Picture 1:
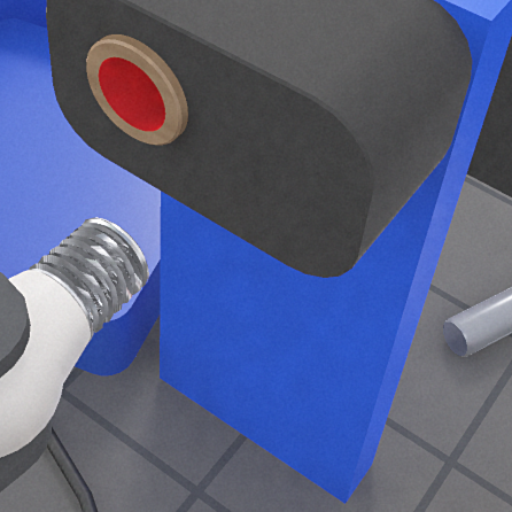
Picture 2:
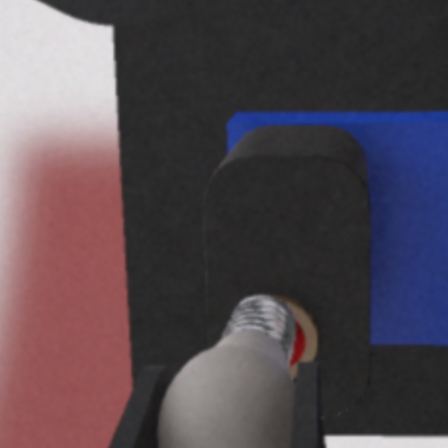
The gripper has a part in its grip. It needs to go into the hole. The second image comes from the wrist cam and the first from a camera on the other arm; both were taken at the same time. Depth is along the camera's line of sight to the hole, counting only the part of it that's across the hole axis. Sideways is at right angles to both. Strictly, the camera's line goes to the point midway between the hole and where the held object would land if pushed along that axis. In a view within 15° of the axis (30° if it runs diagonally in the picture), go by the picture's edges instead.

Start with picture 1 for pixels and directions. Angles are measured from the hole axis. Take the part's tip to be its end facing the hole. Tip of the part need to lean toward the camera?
Yes

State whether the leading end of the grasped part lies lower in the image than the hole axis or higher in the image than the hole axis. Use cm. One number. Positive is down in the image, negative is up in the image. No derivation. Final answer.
+1.53

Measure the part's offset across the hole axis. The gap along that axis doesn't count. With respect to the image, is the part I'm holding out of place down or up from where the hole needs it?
down

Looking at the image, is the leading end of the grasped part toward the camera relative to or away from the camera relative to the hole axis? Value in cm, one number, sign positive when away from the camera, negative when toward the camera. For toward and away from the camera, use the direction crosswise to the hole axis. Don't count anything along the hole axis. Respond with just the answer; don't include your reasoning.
-0.81

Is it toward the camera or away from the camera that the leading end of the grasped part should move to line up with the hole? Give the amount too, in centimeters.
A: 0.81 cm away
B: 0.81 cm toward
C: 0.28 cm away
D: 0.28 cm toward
A
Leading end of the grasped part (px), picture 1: (116,251)
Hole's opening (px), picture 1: (131,95)
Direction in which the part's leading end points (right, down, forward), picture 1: [0.57, -0.54, 0.62]
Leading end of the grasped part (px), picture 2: (263,325)
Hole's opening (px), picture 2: (275,341)
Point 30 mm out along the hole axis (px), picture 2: (253,442)
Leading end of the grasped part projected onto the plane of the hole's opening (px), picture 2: (280,264)
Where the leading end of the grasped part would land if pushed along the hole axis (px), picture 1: (222,152)

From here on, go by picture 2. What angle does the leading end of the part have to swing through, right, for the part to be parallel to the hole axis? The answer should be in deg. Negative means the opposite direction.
-2

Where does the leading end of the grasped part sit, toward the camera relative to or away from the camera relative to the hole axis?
Toward

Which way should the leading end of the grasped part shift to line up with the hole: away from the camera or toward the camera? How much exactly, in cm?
Away, 1.71 cm
